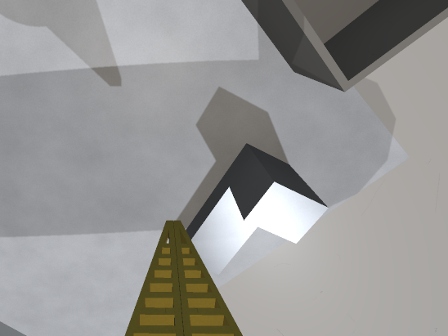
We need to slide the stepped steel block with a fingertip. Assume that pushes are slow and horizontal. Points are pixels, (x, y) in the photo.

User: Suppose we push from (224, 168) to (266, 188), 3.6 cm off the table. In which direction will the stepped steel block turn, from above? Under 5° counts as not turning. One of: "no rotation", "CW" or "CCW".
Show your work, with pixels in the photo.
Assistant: In the photo, it goes mostly right.
The center of mass is at (246, 207). Projected to the push's height, it's at (253, 222).
The push's line passes above the center of mass.
Pushing right, above the center of mass, turns it clockwise.
Answer: CW
